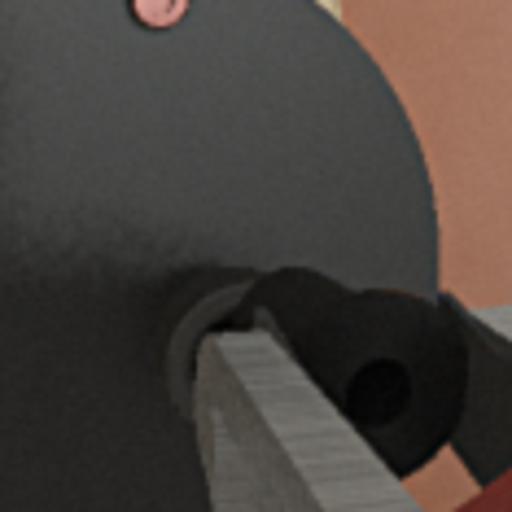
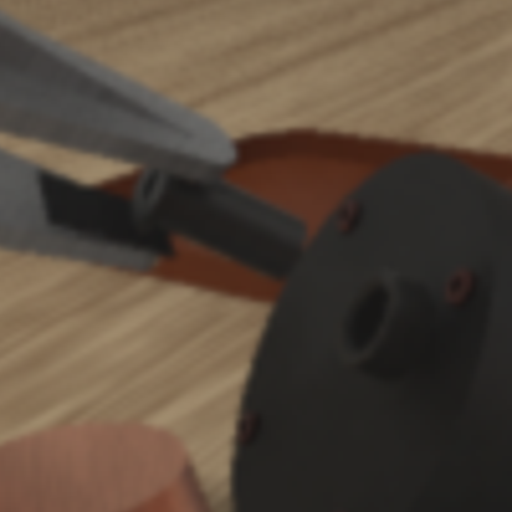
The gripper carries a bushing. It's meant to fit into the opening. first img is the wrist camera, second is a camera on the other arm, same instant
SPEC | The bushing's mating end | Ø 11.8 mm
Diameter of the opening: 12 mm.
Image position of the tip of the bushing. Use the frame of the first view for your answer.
(290, 325)
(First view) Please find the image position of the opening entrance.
(247, 363)
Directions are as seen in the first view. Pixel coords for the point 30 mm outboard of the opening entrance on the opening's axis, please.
(331, 463)
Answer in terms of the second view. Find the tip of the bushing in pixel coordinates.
(289, 250)
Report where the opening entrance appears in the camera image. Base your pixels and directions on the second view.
(364, 316)
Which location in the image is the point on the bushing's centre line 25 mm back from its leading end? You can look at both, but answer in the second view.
(154, 185)
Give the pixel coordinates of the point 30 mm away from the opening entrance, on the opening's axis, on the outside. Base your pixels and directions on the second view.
(211, 249)
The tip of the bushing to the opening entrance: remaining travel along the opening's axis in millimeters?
15 mm
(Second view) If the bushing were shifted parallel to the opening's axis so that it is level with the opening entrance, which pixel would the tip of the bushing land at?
(360, 282)
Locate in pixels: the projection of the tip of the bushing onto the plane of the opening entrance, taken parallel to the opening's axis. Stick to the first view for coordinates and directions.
(252, 289)
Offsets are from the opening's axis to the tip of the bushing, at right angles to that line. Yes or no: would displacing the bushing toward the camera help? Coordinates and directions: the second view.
Yes
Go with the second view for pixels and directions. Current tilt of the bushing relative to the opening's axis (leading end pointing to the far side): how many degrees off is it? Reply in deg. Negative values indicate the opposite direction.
-3.5
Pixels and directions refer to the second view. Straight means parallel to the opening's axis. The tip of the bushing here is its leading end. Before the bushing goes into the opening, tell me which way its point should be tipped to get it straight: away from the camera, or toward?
Away
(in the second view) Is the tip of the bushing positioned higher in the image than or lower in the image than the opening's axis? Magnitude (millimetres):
Higher, 5 mm
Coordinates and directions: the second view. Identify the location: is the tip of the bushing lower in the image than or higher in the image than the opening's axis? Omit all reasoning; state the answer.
Higher
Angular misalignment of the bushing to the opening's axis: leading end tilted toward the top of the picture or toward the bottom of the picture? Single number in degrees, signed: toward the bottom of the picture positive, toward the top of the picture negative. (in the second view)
1.2
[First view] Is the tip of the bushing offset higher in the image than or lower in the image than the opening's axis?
Higher
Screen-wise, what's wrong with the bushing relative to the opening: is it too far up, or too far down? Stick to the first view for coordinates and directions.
It's too far up on the screen.
